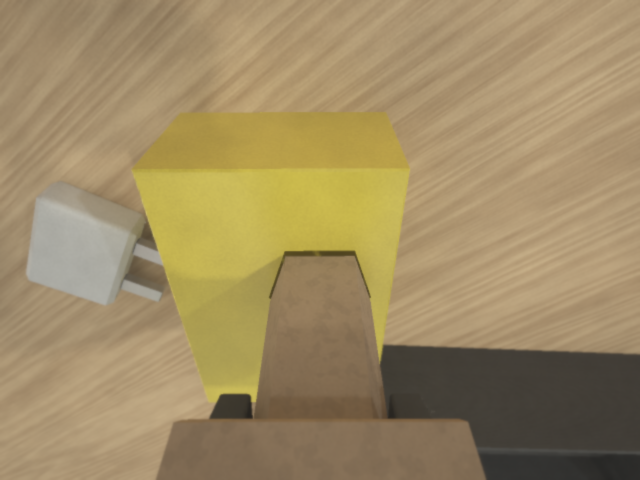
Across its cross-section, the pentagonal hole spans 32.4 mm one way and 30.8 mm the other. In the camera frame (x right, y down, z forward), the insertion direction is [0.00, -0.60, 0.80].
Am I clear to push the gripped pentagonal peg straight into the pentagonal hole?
Yes. It's lined up and straight, so slide it straight in.
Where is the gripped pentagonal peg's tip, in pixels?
[320, 290]
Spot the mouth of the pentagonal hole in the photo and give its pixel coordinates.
[319, 285]
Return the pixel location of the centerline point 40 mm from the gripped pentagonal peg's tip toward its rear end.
[320, 419]
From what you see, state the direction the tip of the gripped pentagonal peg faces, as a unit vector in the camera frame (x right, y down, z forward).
[0.00, -0.61, 0.79]
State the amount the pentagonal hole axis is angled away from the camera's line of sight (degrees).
44°
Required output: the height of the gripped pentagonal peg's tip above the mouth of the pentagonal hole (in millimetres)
1.7 mm
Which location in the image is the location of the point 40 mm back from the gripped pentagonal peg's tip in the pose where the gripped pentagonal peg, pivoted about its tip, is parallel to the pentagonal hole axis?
[321, 419]
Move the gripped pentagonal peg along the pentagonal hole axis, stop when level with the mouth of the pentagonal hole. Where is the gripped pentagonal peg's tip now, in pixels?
[320, 286]
